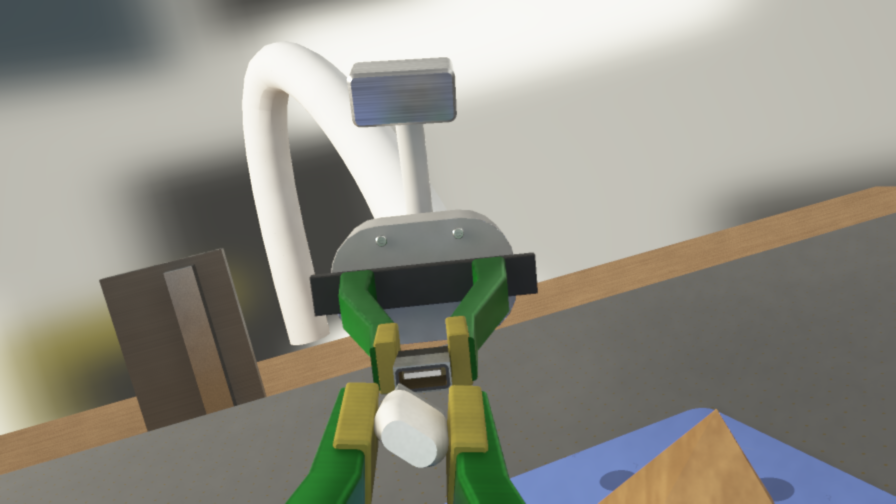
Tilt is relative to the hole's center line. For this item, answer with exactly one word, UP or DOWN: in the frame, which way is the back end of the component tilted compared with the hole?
UP
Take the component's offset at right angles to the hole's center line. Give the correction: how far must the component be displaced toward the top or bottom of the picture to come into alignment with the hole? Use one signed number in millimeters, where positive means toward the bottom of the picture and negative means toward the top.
-0.6 mm
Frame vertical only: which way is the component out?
Toward the bottom
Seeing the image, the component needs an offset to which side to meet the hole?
The right
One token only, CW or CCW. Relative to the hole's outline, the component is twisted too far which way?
CW
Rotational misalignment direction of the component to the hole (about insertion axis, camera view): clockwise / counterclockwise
clockwise
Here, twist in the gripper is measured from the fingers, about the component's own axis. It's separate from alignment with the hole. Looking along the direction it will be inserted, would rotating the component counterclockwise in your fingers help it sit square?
Yes
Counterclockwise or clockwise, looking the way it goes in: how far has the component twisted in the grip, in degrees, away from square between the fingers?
clockwise, 30 degrees
